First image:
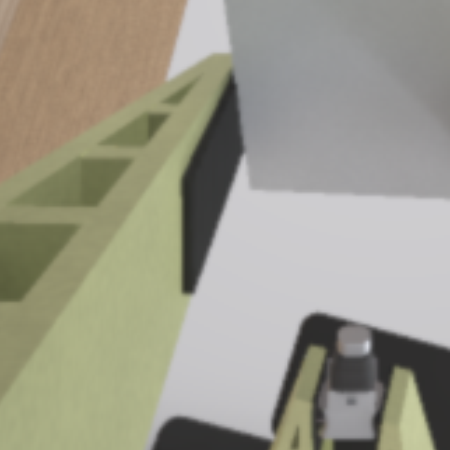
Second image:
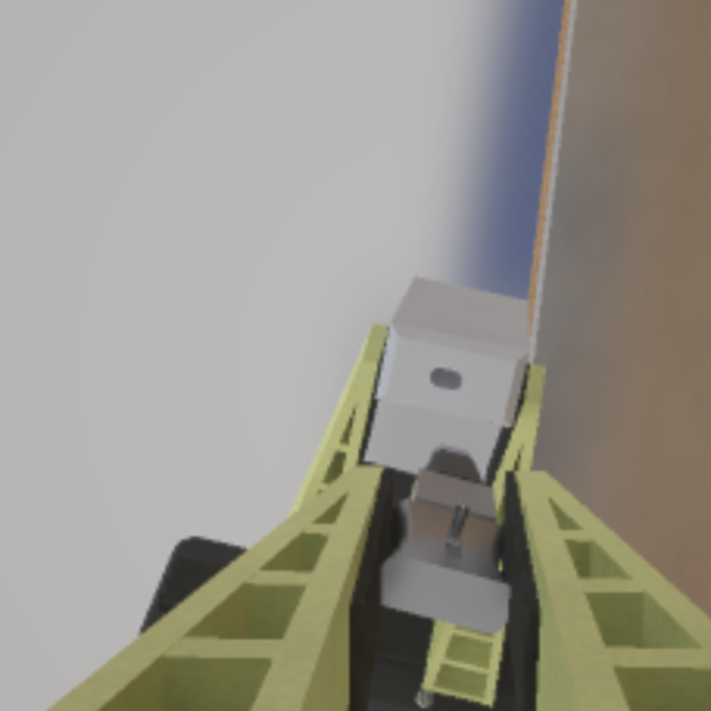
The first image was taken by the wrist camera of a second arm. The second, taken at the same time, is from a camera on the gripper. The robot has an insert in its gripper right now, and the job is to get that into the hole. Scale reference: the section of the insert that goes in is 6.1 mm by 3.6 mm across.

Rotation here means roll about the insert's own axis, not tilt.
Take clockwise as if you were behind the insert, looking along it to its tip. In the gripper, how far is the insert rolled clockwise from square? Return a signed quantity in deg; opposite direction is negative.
+14
